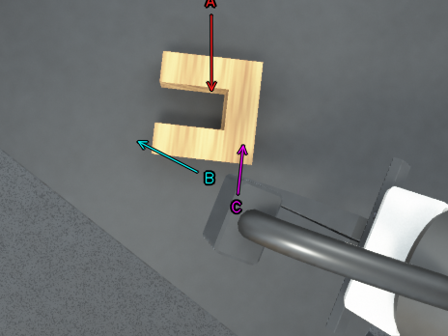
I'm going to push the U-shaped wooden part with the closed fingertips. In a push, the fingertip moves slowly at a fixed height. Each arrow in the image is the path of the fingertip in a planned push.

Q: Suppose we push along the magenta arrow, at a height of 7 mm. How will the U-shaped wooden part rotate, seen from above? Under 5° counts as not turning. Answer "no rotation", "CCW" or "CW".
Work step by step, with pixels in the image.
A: The push goes from (237, 194) to (243, 145).
In the image, it goes mostly up.
The center of mass is at (211, 110).
The push's line passes right of the center of mass.
Pushing up, right of the center of mass, turns it counterclockwise.
Answer: CCW
